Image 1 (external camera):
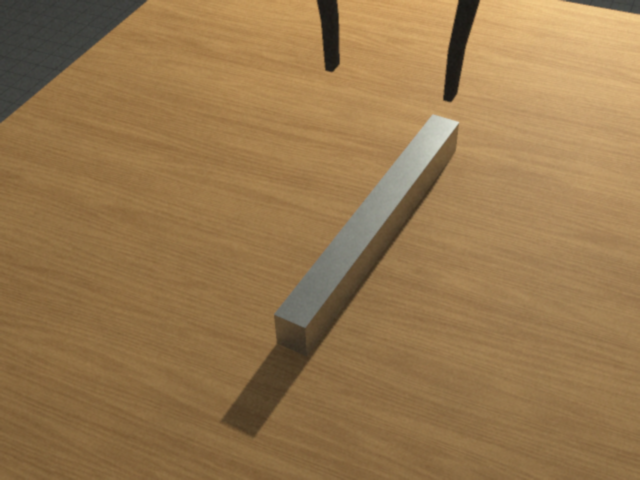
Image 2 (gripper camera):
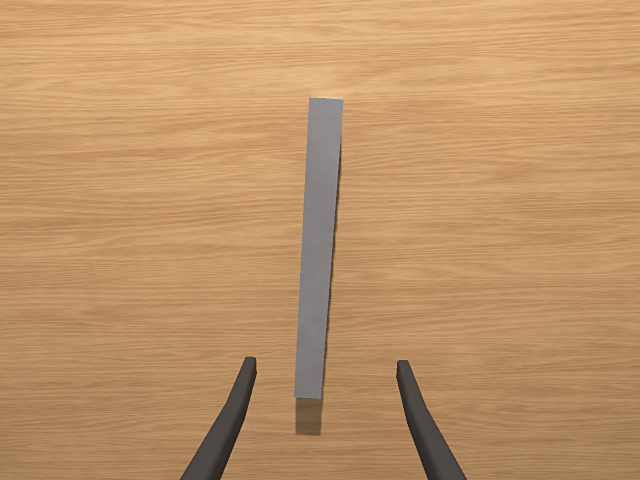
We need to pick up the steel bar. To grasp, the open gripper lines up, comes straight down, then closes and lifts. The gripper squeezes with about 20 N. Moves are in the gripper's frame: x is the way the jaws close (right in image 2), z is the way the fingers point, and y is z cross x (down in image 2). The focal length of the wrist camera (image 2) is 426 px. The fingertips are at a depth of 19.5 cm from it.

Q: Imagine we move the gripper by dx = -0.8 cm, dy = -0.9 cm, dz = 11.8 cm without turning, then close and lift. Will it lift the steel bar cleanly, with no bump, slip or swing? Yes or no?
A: Yes

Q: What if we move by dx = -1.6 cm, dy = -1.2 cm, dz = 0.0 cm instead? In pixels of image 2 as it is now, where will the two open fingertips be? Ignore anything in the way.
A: [218, 342] and [361, 345]

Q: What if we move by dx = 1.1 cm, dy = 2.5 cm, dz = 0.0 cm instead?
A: [282, 410] and [417, 413]
